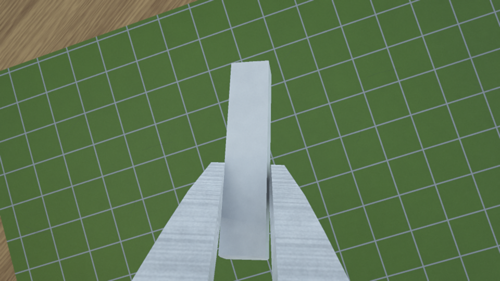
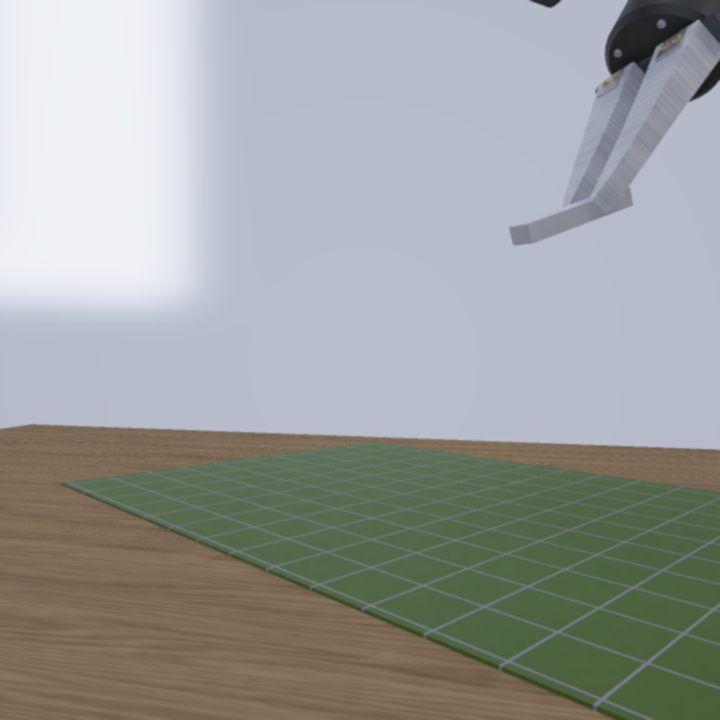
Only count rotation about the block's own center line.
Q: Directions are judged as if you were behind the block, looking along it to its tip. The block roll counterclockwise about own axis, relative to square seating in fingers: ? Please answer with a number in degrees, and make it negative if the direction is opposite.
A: 10
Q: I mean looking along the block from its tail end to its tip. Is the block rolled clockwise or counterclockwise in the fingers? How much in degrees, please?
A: 10° counterclockwise
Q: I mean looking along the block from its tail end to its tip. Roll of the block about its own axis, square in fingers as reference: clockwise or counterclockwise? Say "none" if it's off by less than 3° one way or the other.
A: counterclockwise
